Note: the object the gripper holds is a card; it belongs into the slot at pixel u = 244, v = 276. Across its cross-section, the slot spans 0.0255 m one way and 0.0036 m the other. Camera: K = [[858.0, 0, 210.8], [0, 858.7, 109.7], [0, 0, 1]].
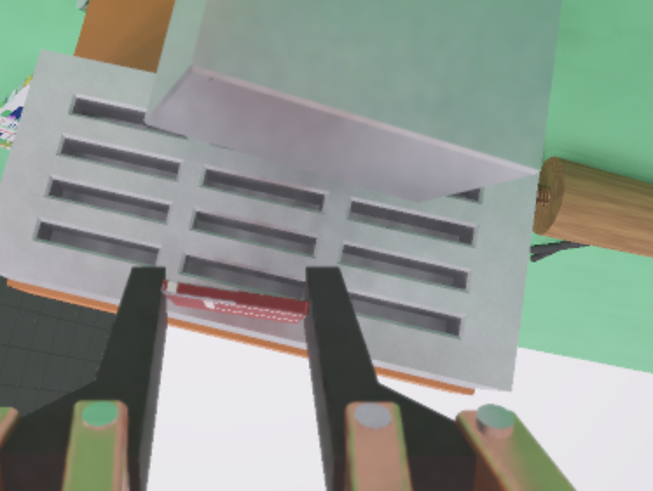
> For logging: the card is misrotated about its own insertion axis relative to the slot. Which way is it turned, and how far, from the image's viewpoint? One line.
counterclockwise 4 degrees
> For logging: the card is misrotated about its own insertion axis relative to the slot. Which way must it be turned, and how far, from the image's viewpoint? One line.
clockwise 4 degrees
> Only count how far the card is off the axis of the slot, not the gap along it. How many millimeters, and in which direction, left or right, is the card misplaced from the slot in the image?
1.8 mm, left
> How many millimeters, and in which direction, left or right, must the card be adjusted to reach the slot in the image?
1.8 mm, right
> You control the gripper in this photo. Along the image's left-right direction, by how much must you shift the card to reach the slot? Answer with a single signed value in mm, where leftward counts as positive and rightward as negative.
-1.8 mm
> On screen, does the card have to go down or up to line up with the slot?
Up
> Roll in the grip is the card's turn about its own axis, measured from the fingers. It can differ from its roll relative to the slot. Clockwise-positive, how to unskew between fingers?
-9°
